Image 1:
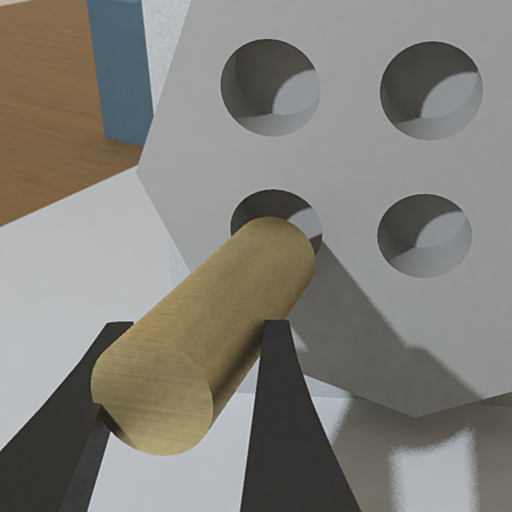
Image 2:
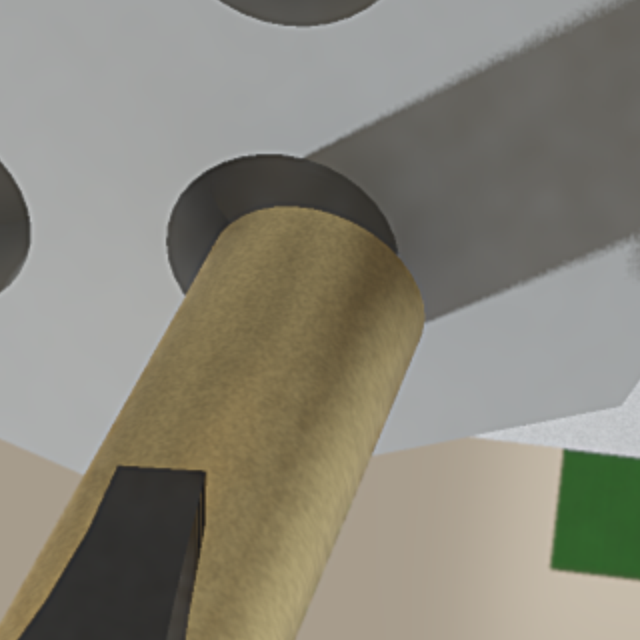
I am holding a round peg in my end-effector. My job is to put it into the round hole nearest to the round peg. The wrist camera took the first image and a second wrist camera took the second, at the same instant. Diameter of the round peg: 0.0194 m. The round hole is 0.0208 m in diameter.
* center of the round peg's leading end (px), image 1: [272, 259]
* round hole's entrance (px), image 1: [276, 231]
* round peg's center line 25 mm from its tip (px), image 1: [232, 304]
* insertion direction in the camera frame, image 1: [0.08, -0.41, 0.91]
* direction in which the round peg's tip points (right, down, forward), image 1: [0.22, -0.26, 0.94]
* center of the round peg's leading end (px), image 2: [316, 296]
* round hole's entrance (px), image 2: [282, 256]
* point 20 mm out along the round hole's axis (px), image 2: [234, 392]
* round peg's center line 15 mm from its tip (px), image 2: [257, 417]
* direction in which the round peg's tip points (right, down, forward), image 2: [0.24, -0.65, 0.72]
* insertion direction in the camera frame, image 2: [0.09, -0.56, 0.82]
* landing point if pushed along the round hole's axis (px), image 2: [326, 262]
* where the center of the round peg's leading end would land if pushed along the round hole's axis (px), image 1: [276, 247]
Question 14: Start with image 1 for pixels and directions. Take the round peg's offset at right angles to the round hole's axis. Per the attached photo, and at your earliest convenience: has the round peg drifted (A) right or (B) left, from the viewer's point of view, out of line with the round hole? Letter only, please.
A
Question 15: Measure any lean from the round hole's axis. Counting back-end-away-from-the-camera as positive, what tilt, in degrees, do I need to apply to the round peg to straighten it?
5 degrees
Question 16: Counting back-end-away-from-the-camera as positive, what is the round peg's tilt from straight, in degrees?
-5 degrees
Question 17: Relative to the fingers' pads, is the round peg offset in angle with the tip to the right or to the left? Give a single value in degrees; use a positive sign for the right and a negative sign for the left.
13
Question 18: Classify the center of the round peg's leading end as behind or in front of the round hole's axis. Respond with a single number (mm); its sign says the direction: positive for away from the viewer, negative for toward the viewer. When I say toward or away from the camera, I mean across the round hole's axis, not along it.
3.8
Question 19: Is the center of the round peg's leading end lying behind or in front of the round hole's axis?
behind
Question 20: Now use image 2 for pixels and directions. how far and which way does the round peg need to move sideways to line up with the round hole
3.8 mm left
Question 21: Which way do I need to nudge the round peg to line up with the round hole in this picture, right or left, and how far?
Left, 3.8 mm
